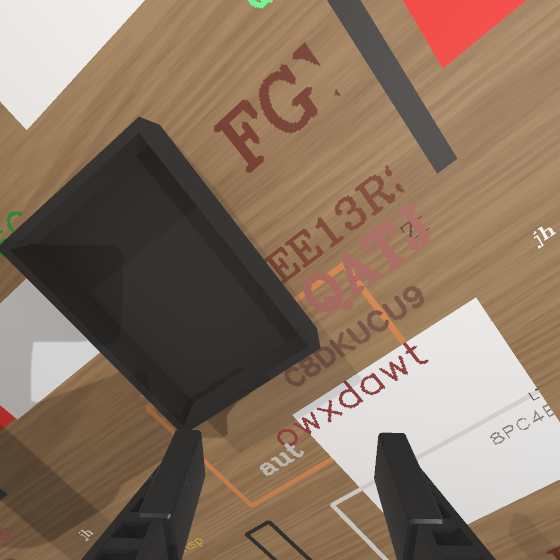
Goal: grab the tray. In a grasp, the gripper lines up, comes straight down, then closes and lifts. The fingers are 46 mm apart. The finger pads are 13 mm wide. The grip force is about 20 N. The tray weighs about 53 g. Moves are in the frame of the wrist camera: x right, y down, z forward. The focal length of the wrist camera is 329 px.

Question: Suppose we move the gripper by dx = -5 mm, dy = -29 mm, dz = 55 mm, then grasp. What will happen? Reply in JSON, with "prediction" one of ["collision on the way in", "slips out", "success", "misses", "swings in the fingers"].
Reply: {"prediction": "misses"}

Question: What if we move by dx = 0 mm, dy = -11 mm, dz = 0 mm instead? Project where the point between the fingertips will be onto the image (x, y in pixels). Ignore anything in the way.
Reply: (289, 414)

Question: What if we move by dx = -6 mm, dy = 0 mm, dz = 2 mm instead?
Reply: (266, 450)

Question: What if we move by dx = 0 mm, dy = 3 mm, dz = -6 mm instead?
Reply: (289, 477)

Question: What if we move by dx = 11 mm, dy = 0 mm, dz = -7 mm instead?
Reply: (334, 469)

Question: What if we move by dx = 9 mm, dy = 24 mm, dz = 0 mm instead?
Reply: (322, 544)

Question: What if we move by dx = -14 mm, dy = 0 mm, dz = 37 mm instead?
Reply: (249, 403)

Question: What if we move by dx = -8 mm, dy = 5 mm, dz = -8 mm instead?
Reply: (256, 491)
